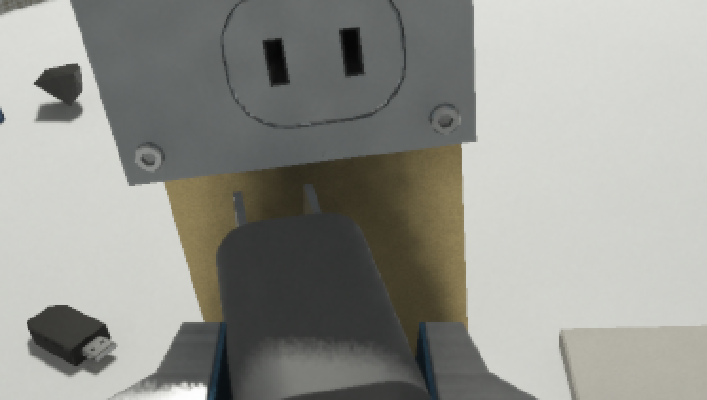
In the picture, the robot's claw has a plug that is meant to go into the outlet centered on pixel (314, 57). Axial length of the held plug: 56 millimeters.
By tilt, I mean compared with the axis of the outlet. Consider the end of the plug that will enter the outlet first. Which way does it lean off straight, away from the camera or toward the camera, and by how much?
Toward the camera, 4°

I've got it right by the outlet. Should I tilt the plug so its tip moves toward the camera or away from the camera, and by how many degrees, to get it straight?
Tip away from the camera, 4°

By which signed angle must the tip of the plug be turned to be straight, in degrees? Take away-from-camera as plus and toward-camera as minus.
+4°

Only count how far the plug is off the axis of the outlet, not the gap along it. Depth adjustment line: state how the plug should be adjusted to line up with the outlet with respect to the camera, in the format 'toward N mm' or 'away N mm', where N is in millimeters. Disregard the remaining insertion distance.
toward 26.0 mm

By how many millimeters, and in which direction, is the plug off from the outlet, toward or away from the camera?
26.0 mm away from the camera

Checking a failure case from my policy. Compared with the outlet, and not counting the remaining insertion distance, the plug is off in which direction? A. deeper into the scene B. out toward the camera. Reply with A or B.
A

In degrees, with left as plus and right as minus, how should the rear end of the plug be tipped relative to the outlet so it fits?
+11°

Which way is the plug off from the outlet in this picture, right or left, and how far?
Left, 5.9 mm

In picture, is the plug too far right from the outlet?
No

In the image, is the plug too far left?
Yes

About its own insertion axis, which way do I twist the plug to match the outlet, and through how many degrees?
Counterclockwise, through 7 degrees.
